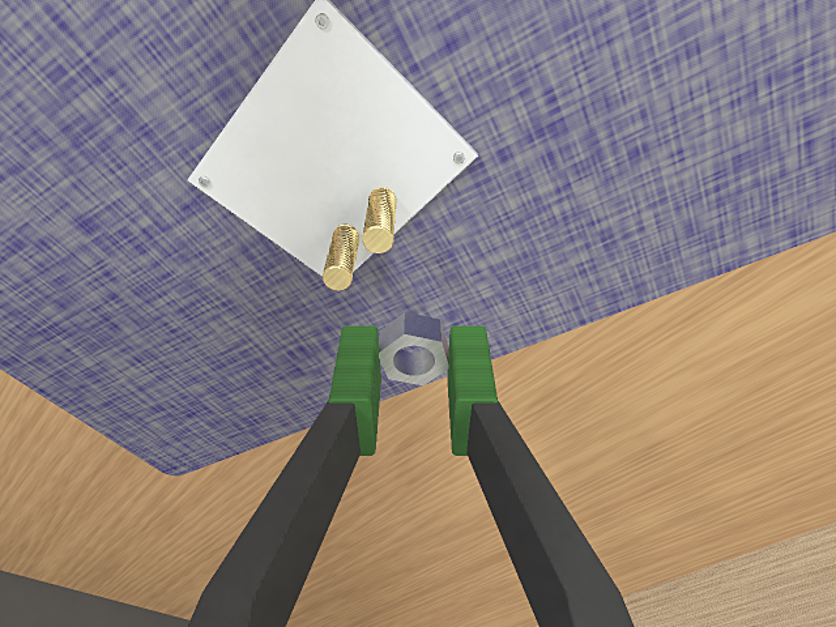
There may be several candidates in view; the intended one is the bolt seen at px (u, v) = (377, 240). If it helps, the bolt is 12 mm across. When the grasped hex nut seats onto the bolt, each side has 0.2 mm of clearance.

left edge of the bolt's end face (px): (362, 239)

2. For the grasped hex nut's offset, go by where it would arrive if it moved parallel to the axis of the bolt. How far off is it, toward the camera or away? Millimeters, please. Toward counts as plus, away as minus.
-7.2 mm
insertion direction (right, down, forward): [0.00, -0.64, 0.77]
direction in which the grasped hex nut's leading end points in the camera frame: [0.00, -0.64, 0.77]
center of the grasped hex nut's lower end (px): (414, 337)
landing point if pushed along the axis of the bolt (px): (414, 259)
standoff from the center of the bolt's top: 44.4 mm
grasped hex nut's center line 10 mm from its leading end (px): (414, 360)
